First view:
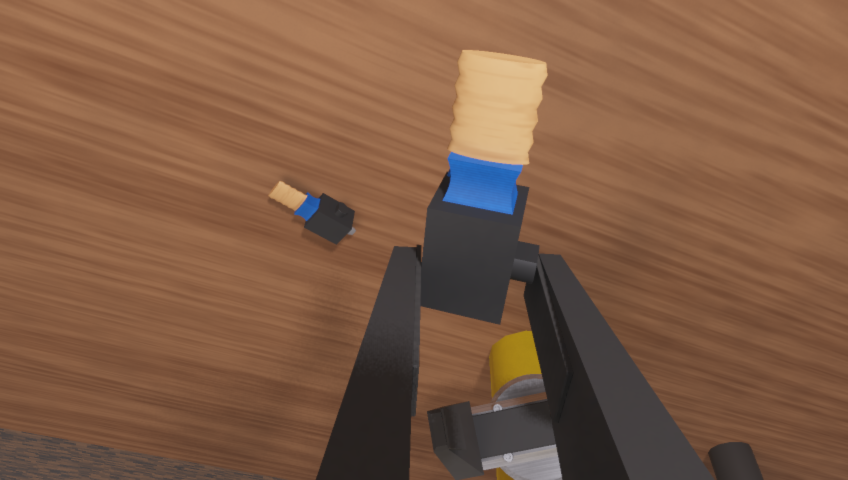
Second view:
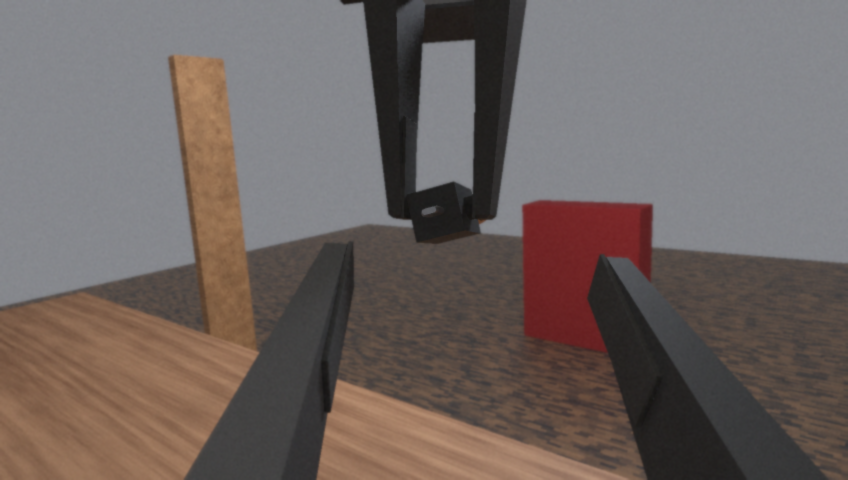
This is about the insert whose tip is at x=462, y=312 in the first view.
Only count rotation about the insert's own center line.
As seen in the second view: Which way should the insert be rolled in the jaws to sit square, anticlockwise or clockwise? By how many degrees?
clockwise, 14.1°

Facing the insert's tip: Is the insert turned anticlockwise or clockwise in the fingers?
anticlockwise

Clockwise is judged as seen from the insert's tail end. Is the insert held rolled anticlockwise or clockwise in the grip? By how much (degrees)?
clockwise, 14.1°

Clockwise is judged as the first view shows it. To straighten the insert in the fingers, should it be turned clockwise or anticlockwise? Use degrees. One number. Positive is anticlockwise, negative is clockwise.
14.1
